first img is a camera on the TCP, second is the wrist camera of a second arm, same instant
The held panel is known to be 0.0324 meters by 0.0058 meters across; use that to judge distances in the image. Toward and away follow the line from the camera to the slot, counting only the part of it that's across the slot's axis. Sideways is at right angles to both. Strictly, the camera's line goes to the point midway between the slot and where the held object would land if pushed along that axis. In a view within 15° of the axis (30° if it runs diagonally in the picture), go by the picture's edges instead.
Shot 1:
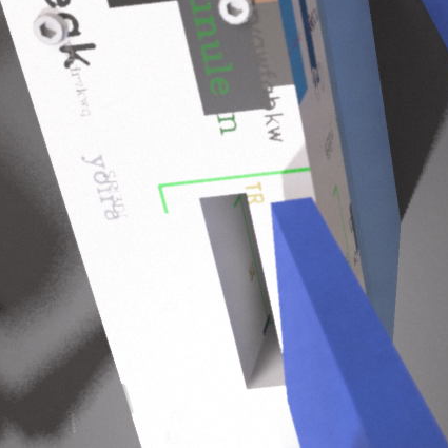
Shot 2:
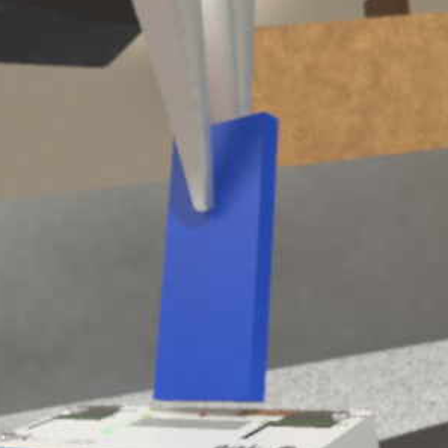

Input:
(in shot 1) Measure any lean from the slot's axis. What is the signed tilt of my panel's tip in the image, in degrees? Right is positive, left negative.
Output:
-17°
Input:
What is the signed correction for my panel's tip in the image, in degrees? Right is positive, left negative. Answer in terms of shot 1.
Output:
17°
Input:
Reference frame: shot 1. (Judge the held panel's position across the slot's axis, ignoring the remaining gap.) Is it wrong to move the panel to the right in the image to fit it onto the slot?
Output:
Yes
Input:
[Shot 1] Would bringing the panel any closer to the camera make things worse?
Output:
Yes
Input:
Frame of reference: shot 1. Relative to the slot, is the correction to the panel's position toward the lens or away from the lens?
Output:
Away from the lens
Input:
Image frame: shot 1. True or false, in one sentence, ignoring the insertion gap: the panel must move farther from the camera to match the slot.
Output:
True, it must move farther from the camera.
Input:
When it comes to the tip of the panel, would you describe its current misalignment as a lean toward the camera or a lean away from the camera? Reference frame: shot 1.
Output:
Away
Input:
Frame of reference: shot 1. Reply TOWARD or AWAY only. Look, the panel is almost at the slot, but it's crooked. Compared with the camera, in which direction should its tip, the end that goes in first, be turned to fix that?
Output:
TOWARD
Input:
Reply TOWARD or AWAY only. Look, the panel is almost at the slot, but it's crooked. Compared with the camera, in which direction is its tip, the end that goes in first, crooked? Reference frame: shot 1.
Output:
AWAY
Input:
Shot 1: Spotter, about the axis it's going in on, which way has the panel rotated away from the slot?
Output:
Clockwise
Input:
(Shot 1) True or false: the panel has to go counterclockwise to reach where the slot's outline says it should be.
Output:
True.
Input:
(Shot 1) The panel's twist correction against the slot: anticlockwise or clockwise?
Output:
The twist correction is anticlockwise.
